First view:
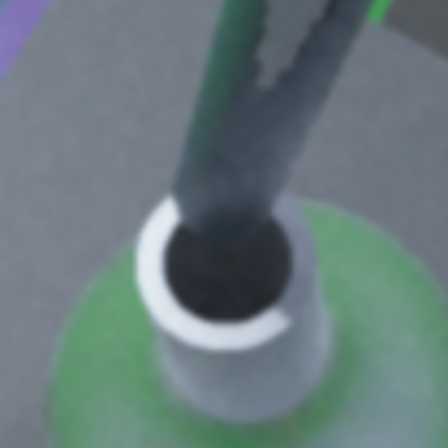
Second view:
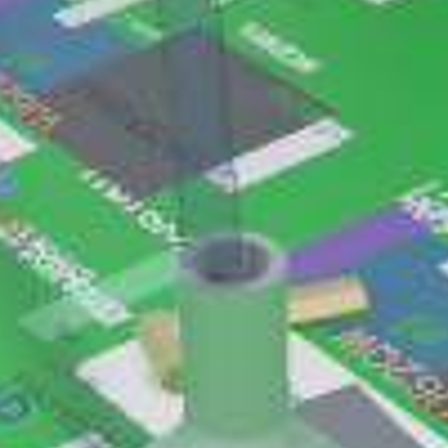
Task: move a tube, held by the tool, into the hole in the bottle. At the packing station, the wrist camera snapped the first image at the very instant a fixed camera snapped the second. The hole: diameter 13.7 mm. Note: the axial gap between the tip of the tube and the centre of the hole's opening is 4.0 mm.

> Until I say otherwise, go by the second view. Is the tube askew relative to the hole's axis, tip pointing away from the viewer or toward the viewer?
Toward
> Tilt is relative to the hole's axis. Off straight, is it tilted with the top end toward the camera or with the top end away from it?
Top away
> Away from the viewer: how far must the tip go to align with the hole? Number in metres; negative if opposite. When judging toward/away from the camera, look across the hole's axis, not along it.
0.005
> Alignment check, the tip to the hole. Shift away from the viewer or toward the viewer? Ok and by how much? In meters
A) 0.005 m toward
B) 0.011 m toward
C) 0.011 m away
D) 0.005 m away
D
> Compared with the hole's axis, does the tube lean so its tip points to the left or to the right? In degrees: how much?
3.1° right
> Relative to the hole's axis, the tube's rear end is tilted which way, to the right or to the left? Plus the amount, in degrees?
3.1° left
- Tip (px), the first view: [223, 192]
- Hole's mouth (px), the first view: [227, 261]
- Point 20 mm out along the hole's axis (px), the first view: [212, 198]
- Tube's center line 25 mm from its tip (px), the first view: [243, 139]
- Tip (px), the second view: [213, 260]
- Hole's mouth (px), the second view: [231, 261]
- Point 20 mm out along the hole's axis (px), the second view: [228, 161]
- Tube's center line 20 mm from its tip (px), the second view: [202, 148]
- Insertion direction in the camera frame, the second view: [0.10, 0.82, 0.56]
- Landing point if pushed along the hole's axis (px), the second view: [214, 280]
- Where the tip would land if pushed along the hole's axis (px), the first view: [226, 205]
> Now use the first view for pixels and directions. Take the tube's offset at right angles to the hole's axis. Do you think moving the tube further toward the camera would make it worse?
No
